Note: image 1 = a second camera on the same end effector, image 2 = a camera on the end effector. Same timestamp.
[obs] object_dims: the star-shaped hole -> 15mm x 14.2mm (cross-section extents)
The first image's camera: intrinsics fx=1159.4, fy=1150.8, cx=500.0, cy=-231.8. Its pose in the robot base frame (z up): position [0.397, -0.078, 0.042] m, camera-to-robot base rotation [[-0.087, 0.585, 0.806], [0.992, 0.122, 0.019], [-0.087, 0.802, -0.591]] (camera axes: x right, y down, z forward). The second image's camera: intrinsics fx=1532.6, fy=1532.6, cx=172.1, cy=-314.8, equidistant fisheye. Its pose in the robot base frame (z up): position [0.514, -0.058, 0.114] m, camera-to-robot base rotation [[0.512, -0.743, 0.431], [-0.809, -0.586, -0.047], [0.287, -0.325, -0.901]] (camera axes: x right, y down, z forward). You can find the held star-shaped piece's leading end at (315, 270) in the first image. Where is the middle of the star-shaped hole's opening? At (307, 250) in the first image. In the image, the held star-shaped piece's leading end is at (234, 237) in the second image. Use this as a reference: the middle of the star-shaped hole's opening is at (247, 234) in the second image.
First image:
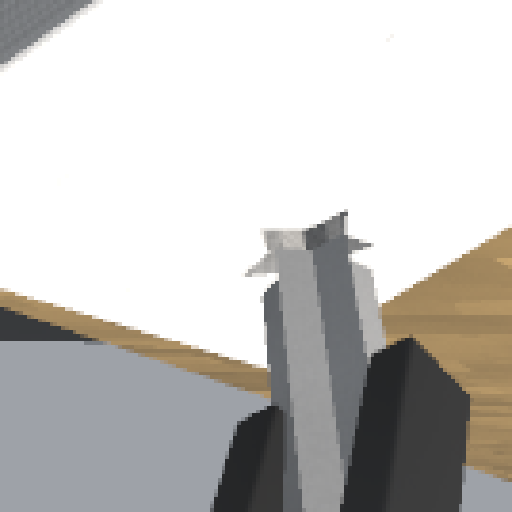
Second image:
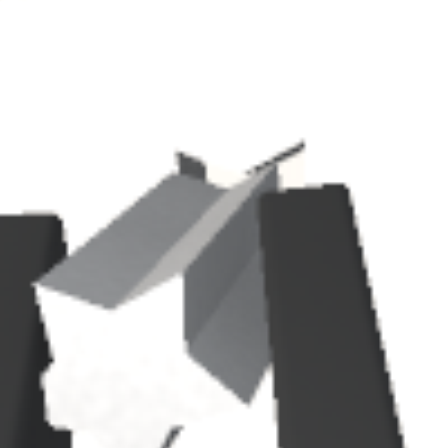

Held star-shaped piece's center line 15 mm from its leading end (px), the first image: (333, 400)
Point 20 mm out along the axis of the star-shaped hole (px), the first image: (339, 440)
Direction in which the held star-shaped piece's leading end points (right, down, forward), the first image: [-0.25, -0.48, 0.84]
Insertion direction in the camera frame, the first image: [-0.28, -0.62, 0.73]
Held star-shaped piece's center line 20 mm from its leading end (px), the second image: (174, 312)
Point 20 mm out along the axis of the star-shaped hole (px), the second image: (215, 249)
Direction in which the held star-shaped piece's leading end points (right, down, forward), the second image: [0.21, 0.13, 0.97]
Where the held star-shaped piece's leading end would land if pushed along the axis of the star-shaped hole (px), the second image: (238, 235)
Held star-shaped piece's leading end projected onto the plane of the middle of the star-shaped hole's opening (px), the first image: (311, 247)
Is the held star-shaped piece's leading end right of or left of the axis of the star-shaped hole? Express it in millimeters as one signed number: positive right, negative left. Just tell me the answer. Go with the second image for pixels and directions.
-1
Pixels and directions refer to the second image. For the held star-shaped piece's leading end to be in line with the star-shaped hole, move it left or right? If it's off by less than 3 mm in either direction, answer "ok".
ok
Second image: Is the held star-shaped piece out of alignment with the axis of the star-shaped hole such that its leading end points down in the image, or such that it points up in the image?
Up
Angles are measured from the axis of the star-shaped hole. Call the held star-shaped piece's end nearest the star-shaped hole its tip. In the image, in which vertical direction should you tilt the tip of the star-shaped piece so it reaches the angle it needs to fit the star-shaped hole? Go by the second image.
Down
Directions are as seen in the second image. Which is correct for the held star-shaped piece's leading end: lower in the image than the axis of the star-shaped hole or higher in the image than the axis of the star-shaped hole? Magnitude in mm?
0 mm
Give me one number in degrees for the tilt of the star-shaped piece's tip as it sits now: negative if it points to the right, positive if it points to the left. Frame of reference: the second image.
-4°
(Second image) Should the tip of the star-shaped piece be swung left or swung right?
It should be swung left.
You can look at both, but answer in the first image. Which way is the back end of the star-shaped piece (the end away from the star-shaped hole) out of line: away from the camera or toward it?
Toward it
